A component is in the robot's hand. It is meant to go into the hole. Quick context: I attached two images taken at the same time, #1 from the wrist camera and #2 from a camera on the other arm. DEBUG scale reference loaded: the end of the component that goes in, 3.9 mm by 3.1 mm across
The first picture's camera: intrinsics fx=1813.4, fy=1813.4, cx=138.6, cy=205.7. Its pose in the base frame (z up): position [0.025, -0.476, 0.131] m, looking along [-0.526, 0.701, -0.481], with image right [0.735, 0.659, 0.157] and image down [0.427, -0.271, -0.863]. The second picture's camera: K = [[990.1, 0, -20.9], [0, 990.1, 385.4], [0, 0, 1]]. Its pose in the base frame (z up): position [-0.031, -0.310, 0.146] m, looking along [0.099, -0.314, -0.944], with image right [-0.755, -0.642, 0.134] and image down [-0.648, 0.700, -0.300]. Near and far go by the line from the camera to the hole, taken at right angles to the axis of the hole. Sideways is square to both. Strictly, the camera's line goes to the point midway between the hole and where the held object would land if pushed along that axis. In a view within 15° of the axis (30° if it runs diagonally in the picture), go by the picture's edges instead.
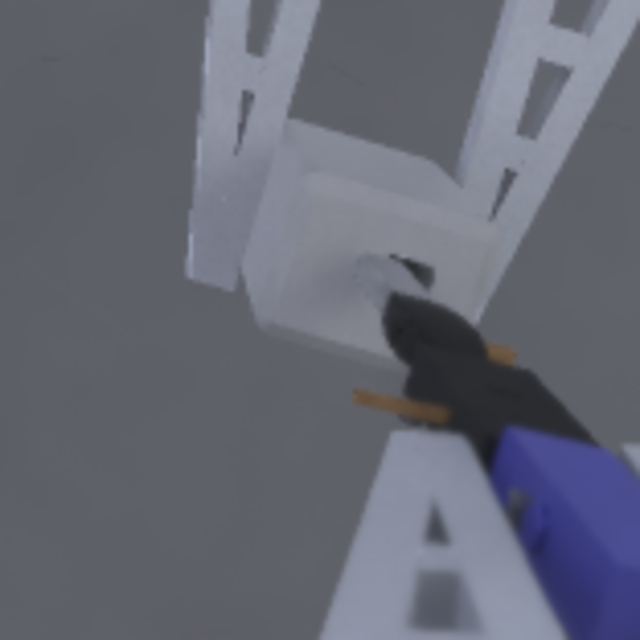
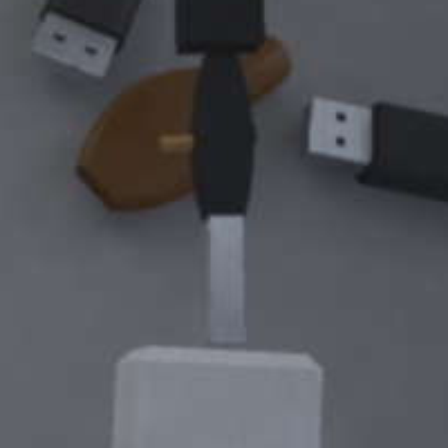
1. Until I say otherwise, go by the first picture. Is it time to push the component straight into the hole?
No. Swing the component's back end 3 degrees to the left and 3 degrees toward the viewer, pivoting on its tip. Move the component 2 mm to the right and 2 mm away from the viewer. Then push it straight in.
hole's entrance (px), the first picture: (406, 276)
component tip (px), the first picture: (377, 268)
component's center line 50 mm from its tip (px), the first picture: (560, 498)
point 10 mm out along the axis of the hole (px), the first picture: (426, 307)
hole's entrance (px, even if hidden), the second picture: (197, 351)
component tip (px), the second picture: (225, 343)
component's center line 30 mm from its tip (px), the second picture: (219, 41)
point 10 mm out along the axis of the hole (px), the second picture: (202, 250)
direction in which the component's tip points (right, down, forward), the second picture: [0.02, 1.00, -0.01]
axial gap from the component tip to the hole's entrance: 1 mm
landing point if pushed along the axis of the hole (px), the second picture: (225, 352)
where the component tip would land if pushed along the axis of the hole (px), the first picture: (375, 266)
